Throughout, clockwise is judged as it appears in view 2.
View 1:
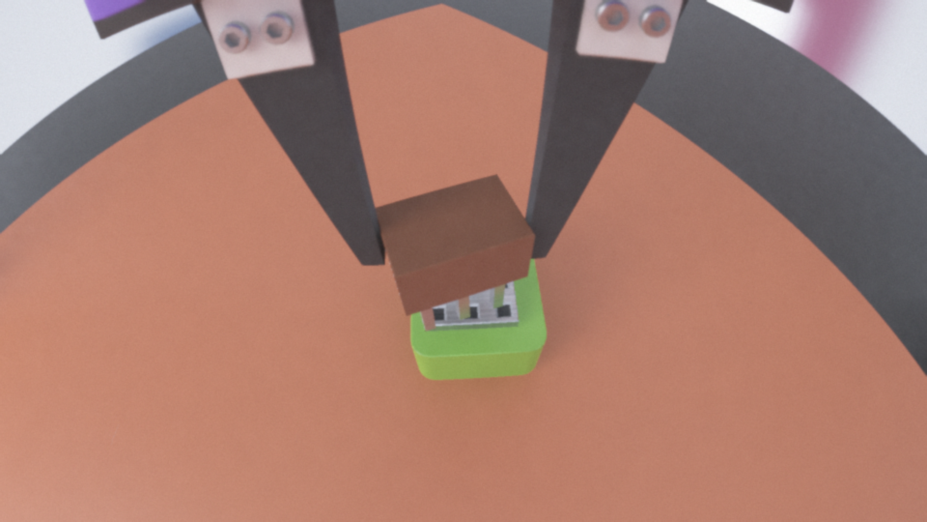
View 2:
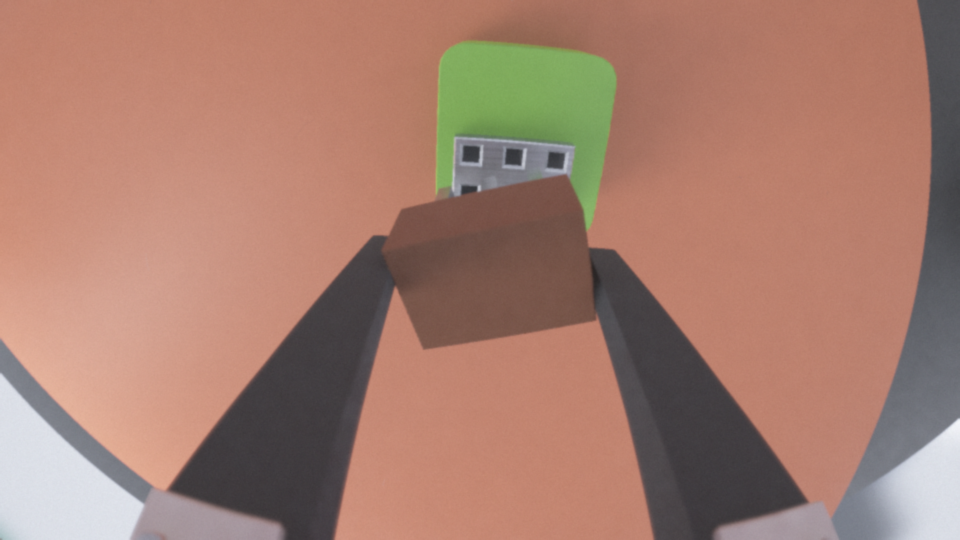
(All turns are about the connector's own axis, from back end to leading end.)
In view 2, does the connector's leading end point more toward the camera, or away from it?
away
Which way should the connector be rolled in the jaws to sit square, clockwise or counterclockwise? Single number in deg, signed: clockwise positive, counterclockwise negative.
17.1
